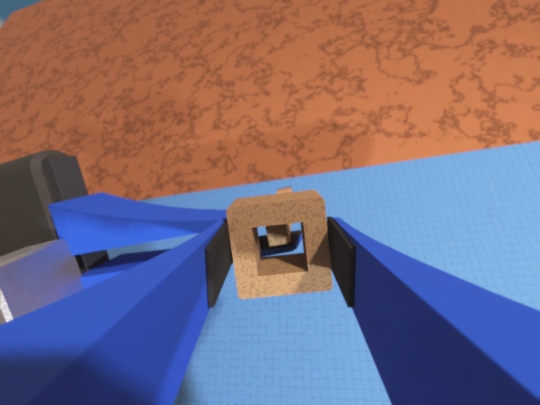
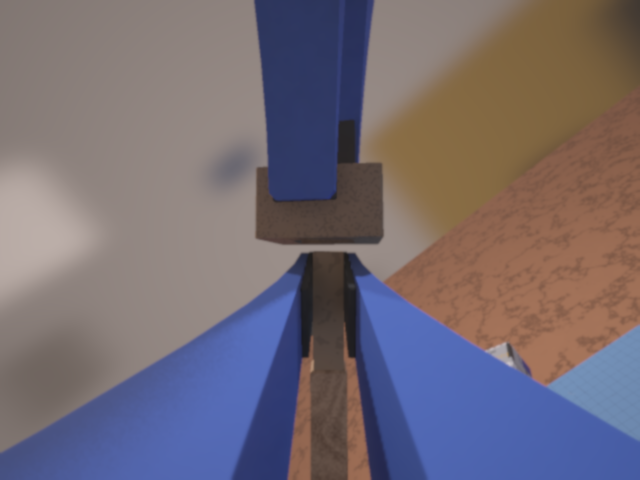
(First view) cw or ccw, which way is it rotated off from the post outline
cw

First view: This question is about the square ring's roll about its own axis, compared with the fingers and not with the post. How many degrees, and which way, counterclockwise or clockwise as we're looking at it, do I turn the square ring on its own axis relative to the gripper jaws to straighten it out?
6 degrees clockwise

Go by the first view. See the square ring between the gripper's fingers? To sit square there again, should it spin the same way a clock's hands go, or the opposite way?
It should spin the same way as a clock's hands, by 6°.

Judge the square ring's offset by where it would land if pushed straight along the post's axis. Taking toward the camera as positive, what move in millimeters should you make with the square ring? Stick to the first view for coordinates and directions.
-1.4 mm

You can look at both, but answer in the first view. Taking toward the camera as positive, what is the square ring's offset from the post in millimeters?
1.4 mm

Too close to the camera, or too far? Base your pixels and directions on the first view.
Too close.

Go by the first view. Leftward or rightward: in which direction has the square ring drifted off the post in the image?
Rightward

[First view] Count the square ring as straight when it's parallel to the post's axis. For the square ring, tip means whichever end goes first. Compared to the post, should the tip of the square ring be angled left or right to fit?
Right.

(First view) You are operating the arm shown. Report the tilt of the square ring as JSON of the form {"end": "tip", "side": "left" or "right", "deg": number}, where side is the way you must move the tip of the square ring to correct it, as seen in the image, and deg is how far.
{"end": "tip", "side": "right", "deg": 3}

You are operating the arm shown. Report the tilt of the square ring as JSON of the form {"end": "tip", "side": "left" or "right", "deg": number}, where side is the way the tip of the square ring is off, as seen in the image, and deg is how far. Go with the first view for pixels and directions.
{"end": "tip", "side": "left", "deg": 3}
